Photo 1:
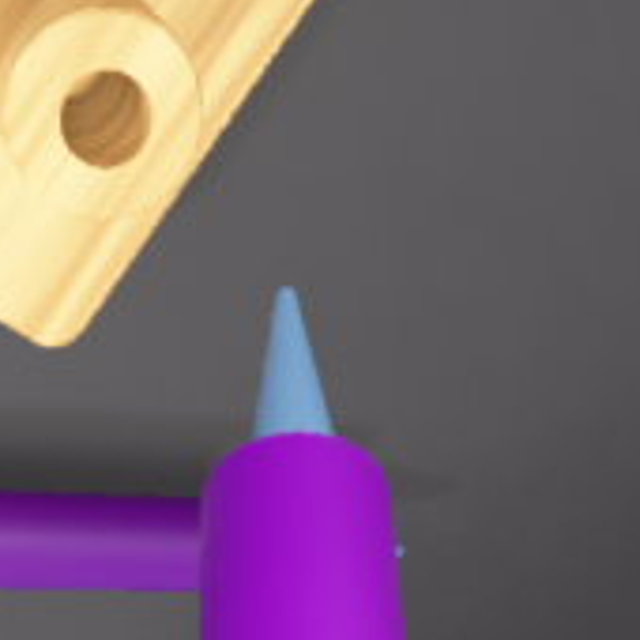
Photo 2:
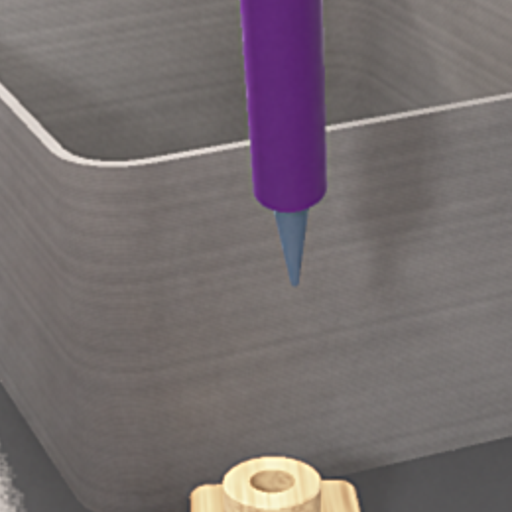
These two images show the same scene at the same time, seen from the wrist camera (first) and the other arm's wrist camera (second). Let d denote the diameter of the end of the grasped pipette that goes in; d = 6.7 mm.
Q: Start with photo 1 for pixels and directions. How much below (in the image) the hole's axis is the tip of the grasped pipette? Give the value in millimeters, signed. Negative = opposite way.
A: 0.6
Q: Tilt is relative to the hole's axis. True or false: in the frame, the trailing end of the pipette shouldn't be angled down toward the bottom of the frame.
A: True
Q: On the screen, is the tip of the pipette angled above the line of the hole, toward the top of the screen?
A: Yes
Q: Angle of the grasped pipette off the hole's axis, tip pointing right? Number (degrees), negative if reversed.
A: 15
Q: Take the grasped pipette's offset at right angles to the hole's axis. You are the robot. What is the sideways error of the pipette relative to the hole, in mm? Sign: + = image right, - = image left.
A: +4.6 mm
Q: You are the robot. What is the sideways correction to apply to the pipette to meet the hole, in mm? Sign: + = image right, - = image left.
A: -4.6 mm
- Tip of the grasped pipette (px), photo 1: x=286, y=295
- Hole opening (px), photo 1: x=106, y=119
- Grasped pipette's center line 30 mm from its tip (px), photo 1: x=299, y=605
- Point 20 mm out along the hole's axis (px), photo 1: x=161, y=203
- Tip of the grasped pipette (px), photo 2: x=294, y=284
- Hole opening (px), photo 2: x=272, y=481
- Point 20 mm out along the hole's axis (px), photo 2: x=272, y=383
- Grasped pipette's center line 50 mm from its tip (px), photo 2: x=283, y=38
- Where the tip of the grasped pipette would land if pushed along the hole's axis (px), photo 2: x=293, y=473
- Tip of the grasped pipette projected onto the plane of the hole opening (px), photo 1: x=158, y=121
